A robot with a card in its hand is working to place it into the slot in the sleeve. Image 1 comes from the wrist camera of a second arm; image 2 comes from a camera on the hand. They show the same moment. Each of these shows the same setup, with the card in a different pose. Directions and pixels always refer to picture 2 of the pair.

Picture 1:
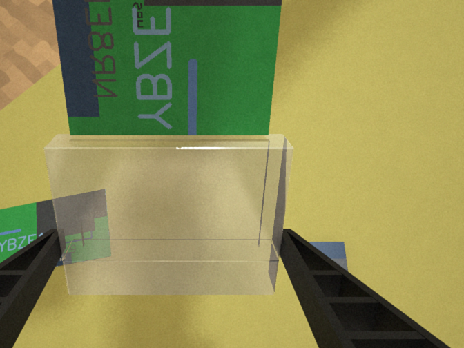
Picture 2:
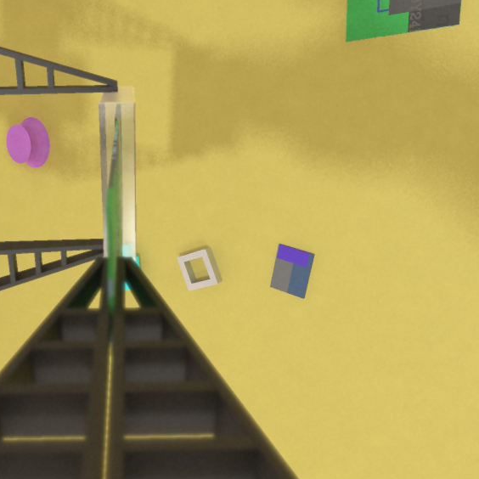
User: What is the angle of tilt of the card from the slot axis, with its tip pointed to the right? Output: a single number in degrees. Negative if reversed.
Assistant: 0

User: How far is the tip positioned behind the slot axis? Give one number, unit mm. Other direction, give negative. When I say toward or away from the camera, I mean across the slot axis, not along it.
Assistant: 0.0

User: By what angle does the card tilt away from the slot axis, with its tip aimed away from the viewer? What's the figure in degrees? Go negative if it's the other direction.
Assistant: 0

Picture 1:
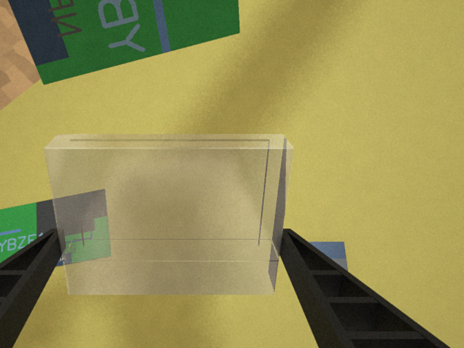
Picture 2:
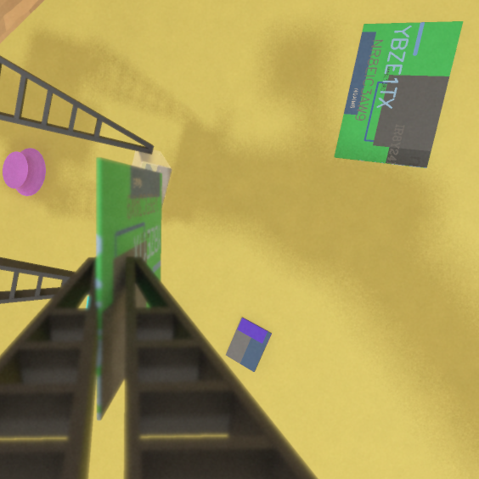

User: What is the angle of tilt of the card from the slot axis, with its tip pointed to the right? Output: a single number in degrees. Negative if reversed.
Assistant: 11

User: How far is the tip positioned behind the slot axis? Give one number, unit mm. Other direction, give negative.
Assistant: -3.3

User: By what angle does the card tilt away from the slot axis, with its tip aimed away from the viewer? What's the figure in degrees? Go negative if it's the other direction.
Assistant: 15

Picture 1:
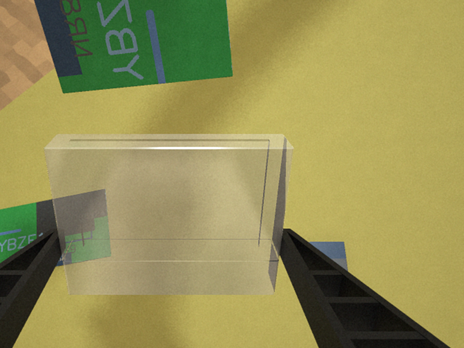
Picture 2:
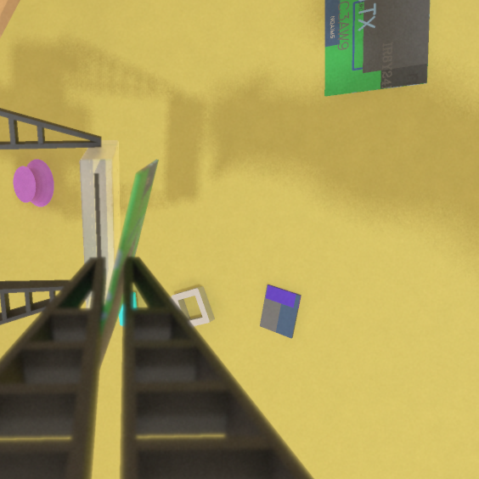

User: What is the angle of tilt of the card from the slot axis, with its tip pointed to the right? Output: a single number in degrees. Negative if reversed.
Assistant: 5

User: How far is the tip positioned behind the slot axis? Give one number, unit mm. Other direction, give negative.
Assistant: -10.8

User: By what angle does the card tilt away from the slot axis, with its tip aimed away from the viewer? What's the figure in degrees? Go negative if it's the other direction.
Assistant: 8
